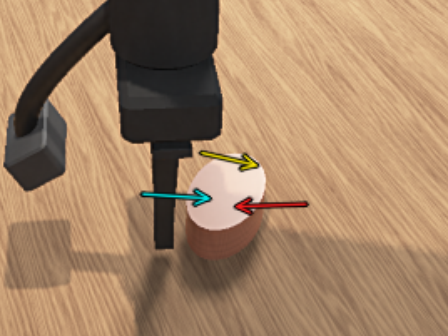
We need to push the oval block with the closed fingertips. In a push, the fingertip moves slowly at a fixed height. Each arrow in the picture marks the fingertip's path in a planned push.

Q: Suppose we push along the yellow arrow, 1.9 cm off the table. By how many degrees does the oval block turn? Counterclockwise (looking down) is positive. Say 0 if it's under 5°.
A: -22
